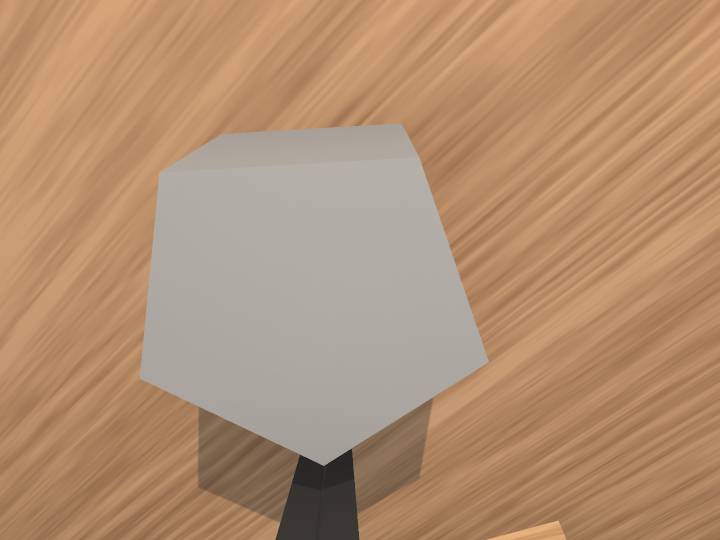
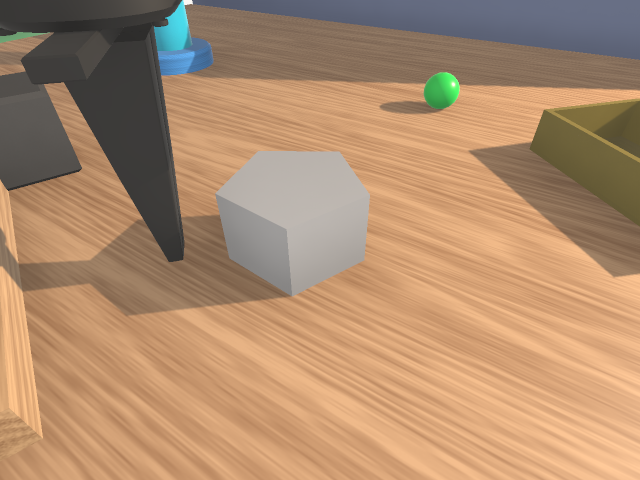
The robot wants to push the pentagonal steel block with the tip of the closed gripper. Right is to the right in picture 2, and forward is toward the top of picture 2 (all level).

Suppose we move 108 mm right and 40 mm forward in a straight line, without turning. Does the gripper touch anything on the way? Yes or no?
Yes
